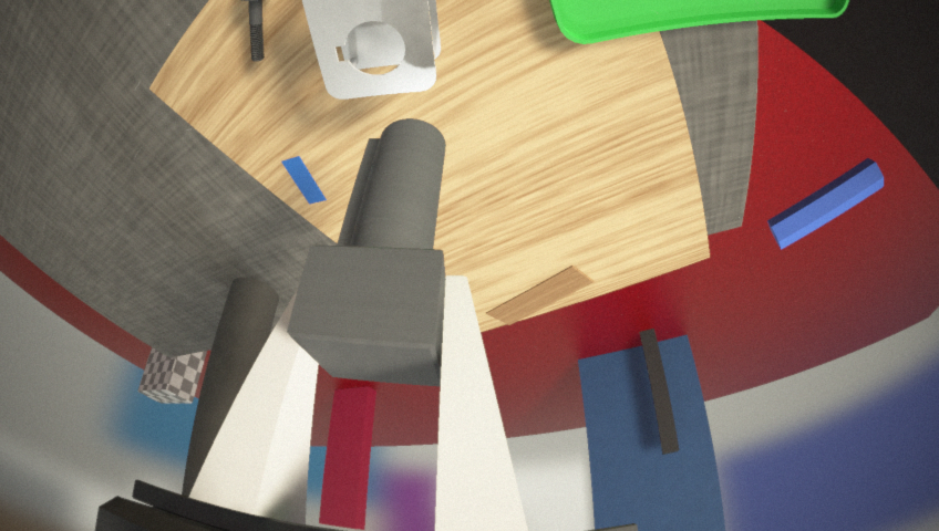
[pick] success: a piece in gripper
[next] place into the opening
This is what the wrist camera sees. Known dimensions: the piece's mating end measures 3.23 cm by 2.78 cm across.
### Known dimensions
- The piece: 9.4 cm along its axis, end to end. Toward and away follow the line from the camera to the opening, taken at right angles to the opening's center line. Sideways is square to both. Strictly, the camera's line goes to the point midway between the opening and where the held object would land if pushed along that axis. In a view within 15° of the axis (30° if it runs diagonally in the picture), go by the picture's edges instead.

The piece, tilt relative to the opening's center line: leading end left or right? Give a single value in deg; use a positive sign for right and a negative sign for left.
0.3
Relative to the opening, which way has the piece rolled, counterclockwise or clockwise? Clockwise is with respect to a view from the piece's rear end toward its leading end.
clockwise
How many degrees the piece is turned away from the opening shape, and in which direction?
3.3° clockwise
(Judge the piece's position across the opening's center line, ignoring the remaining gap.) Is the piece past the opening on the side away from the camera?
Yes
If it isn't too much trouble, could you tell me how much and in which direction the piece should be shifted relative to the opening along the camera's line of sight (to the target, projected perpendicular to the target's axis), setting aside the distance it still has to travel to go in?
18 mm toward the camera
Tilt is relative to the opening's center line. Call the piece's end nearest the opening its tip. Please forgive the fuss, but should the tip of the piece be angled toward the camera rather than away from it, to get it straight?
No
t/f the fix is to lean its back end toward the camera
true
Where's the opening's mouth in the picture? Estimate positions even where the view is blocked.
[374, 49]
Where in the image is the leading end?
[413, 143]
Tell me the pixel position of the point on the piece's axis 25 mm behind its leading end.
[403, 186]
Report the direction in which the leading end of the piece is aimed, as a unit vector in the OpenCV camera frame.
[0.05, -0.85, 0.52]
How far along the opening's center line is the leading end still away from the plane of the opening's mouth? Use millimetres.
41 mm
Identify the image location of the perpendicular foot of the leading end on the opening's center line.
[354, 88]
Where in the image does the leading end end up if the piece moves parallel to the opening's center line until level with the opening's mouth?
[421, 97]
